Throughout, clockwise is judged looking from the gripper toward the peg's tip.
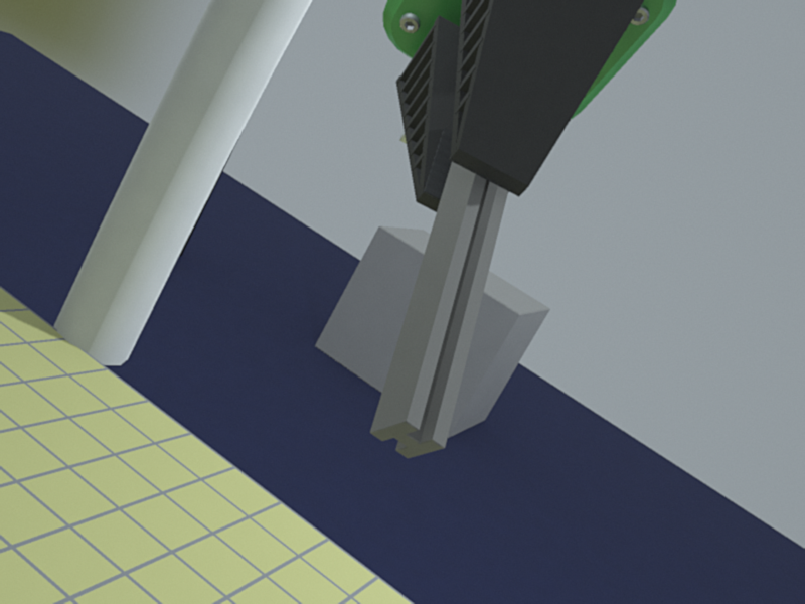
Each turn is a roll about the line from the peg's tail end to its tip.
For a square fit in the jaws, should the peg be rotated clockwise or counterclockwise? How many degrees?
18° clockwise
